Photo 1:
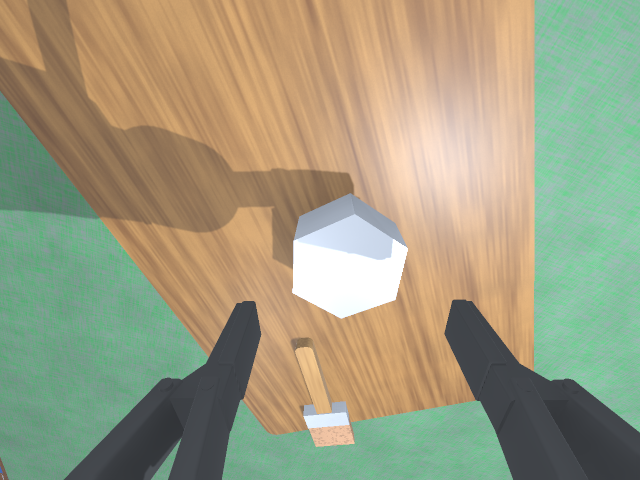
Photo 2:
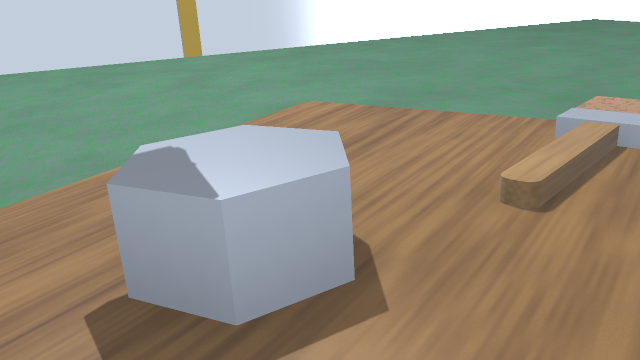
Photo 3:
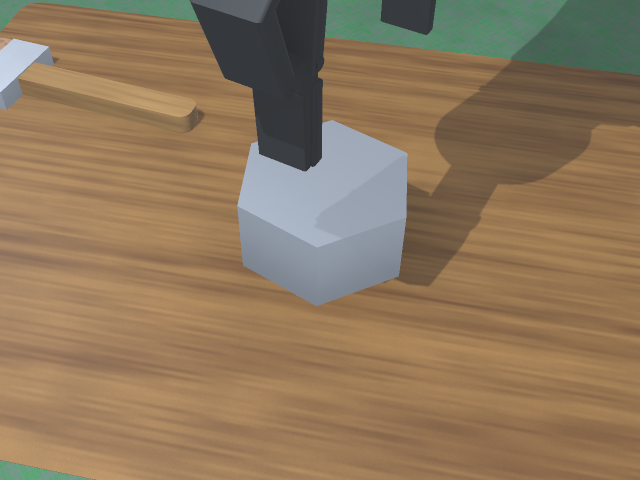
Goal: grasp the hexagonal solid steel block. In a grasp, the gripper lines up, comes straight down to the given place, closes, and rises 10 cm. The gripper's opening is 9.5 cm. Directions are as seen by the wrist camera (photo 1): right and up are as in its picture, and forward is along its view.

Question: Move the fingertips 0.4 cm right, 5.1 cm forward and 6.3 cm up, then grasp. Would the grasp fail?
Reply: Yes
